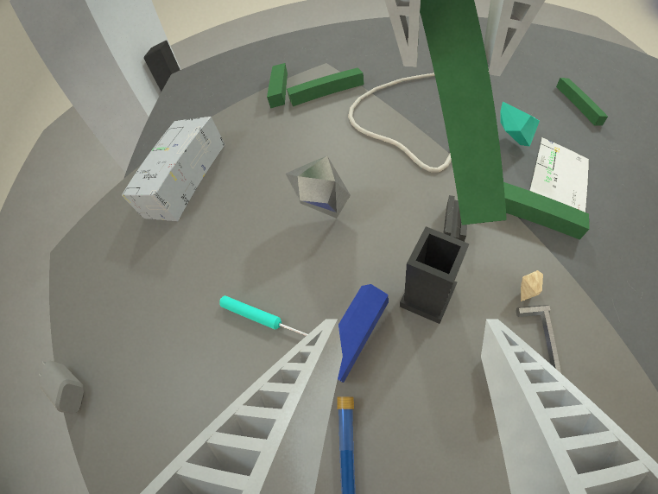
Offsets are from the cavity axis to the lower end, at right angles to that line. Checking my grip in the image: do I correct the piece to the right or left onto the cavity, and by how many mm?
Left, 12.5 mm
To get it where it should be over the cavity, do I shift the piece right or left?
left
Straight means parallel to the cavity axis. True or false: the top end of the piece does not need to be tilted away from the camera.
True
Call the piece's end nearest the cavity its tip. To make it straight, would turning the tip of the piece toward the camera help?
No
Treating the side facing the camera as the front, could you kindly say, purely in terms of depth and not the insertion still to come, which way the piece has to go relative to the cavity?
Toward the back
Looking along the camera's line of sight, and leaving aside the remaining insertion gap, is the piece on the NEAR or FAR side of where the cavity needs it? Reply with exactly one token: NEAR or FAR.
NEAR
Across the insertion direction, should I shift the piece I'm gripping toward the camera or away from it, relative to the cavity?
I should shift it away from the camera.
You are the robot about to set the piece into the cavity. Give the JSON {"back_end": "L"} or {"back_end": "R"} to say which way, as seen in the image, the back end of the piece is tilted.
{"back_end": "L"}
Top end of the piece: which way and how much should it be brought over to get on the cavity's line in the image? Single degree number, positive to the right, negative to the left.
23°
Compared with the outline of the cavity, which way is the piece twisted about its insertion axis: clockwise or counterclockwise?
It's twisted counterclockwise.
